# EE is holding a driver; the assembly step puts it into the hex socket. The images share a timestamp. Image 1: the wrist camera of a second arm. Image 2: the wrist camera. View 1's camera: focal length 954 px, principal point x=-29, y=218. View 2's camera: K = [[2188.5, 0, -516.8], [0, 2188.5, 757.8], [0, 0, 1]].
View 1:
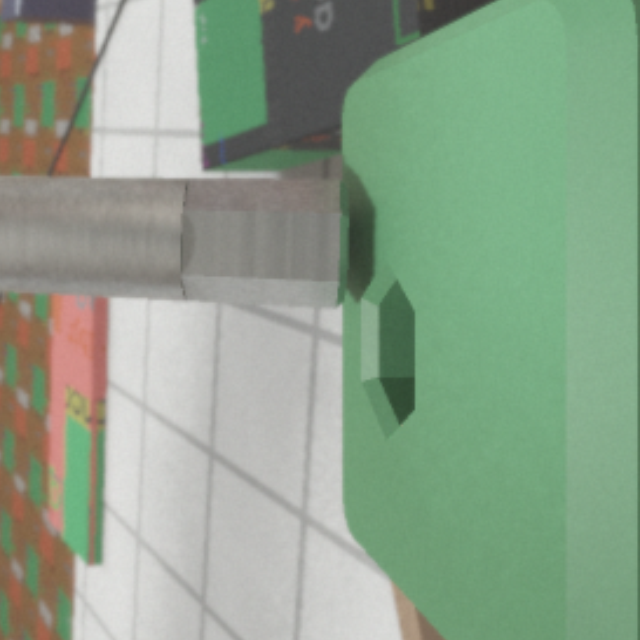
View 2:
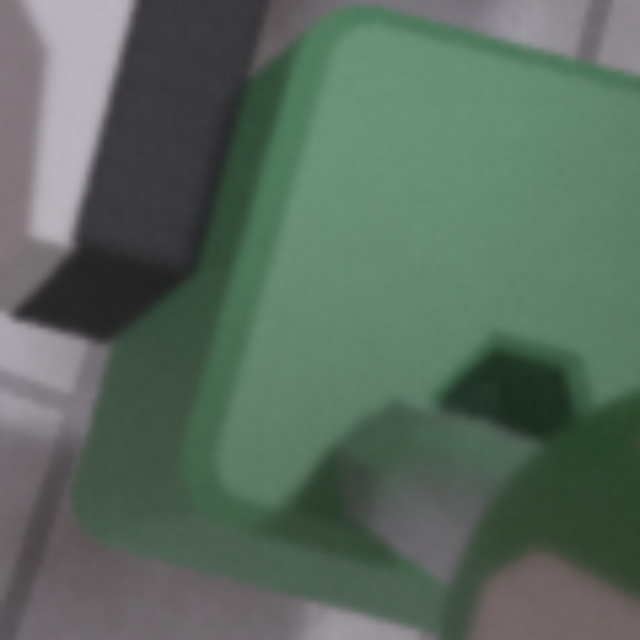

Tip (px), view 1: x=346, y=244
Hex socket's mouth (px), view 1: x=386, y=349
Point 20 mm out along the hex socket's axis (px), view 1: x=49, y=345
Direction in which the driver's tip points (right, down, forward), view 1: [0.94, 0.02, -0.33]
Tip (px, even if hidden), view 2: x=400, y=466
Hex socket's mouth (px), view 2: x=515, y=417
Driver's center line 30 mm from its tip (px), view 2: x=581, y=561
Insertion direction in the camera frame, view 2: [0.03, -0.05, 1.00]
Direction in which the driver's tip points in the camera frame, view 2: [0.12, -0.28, 0.95]
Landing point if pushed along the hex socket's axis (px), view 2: x=394, y=467
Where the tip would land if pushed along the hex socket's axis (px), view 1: x=361, y=244

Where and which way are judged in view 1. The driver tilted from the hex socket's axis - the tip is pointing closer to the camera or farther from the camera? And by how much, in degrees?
Closer, 14°

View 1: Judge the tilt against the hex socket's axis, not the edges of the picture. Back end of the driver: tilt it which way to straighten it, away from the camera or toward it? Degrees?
Toward the camera, 14°

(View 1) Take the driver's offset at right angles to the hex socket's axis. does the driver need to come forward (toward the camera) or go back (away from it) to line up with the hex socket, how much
forward, 4.3 mm

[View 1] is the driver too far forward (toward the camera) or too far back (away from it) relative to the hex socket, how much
too far back, 4.3 mm
